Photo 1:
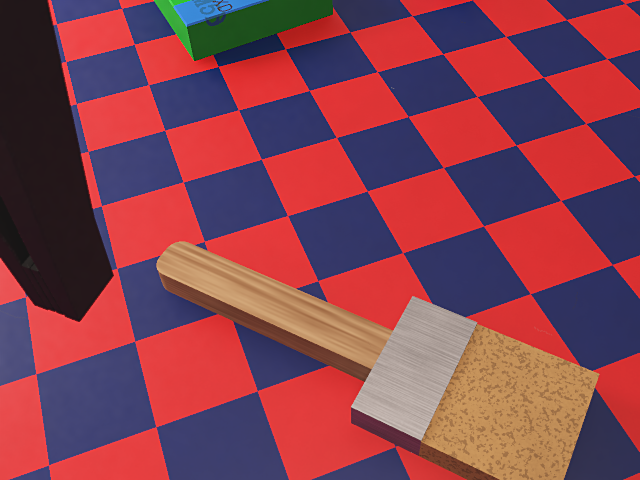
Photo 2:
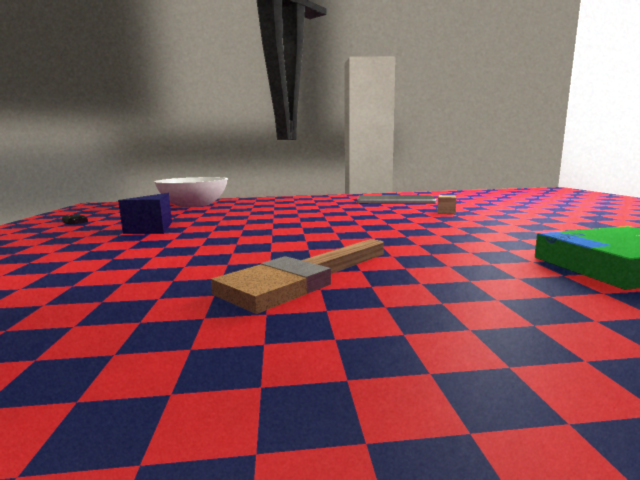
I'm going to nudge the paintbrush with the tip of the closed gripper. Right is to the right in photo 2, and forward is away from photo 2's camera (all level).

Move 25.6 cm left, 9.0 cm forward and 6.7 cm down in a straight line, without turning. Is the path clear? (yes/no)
yes
